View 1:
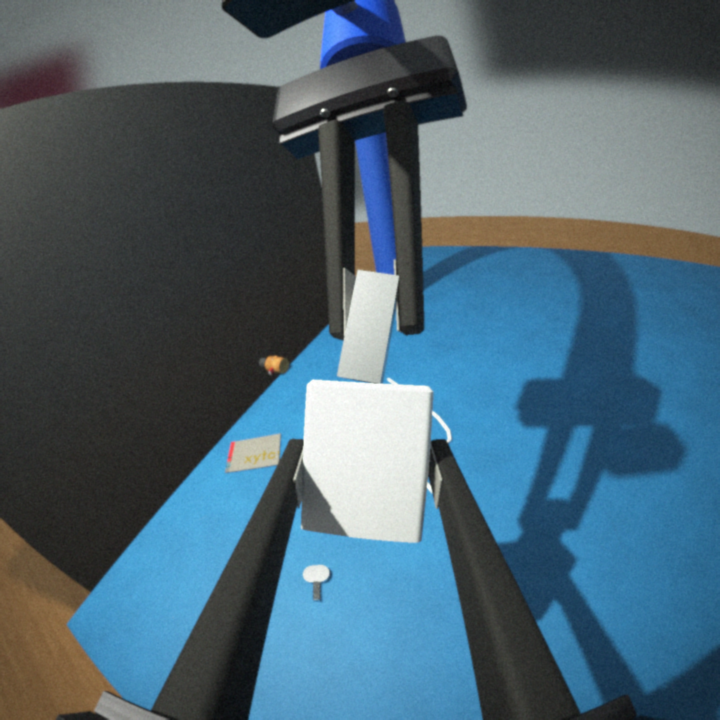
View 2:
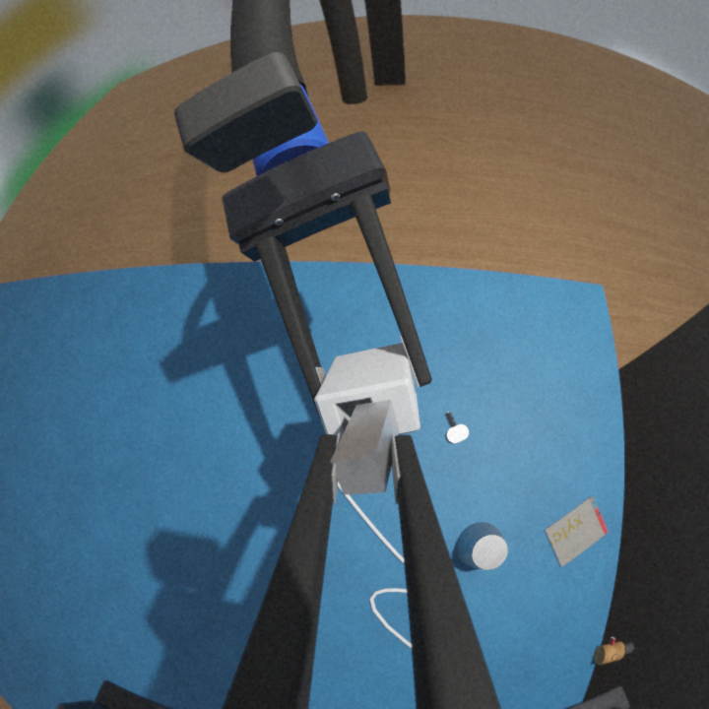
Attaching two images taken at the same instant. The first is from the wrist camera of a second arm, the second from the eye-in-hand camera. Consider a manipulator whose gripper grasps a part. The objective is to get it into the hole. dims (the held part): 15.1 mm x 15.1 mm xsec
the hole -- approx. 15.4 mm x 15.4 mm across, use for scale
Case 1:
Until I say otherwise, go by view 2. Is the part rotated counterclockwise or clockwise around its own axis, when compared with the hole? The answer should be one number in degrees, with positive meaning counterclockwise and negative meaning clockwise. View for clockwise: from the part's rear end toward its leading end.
2
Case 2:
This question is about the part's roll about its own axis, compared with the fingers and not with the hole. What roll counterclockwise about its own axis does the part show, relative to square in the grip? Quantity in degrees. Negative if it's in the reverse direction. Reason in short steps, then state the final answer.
Across its leading end, its midline runs from [361, 419] to [395, 415]
Square in the fingers, that would run from [360, 415] to [395, 419]
So it's rolled about 16° counterclockwise
So: 16
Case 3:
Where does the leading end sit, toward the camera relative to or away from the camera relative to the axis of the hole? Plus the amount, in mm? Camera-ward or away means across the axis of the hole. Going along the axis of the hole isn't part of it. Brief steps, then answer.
View 2: leading end at [378, 417], hole at [356, 417]
View 1: leading end at [360, 380], hole at [385, 385]
Let g be the gap along the axis, d the offset away from view 2's camera, and s the offset to the right in view 2
s ≈ 9.1 mm
In view 2 it looks -1.9 mm out along the axis: 0.5 g + 0.86 d - 0.05 s = -1.9
In view 1 it looks 1.0 mm out along the axis: 1.0 g - 0.02 d - 0.01 s = 1.0
Solving: g = 1.0 mm, d = -2.3 mm
So: toward, 2.3 mm
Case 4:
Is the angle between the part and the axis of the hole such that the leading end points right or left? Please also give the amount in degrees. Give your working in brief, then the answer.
Leading end at [378, 417]
30 mm back along its center line: [363, 461]
If it were straight, that would be at [373, 459]
The difference has a component of 9.6 px left
At about 2.87 px/mm, that's 9.6 / 2.87 = 3.3 mm
Its rear end leans asin(3.3 / 30) = 6° that way, so its leading end points right
So: right, 6 deg
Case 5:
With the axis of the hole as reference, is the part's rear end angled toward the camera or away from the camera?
away
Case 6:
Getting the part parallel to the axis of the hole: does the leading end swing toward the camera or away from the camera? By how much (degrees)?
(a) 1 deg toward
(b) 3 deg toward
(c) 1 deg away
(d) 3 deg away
d
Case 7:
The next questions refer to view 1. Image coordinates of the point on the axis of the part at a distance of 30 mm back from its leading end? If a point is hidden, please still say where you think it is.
[375, 301]
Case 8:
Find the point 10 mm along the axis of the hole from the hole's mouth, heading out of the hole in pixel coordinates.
[387, 357]
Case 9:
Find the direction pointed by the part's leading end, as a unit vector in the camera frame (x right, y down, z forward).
[-0.18, 0.98, -0.11]
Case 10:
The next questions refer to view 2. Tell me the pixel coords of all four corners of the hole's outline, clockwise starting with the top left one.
[334, 405], [369, 398], [378, 429], [344, 435]
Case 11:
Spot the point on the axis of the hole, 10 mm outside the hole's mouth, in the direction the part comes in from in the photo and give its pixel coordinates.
[354, 429]
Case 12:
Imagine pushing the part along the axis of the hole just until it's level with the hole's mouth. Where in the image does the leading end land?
[378, 416]
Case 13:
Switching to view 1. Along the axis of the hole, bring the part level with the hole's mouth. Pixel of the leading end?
[360, 383]
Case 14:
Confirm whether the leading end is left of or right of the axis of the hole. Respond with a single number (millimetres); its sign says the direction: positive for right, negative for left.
-9.1
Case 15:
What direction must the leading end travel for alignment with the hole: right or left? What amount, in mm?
right, 9.1 mm
